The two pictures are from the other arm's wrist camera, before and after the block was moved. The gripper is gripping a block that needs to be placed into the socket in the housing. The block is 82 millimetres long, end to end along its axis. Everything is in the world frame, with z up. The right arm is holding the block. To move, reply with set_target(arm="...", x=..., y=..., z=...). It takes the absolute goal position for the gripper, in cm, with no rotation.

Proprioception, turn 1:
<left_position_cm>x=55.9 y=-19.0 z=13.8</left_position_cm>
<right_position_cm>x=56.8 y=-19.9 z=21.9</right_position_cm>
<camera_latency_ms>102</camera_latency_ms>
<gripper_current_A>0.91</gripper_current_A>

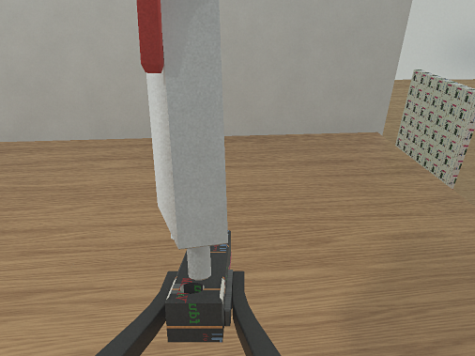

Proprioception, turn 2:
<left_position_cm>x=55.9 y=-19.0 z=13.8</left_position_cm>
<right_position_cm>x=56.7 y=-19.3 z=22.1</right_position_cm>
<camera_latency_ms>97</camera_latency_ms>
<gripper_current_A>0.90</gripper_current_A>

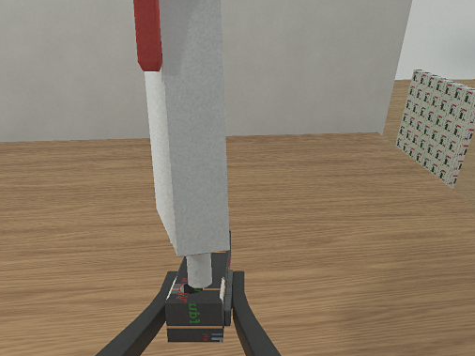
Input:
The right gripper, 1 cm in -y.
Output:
set_target(arm="right", x=56.7, y=-20.3, z=22.1)
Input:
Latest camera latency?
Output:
97 ms
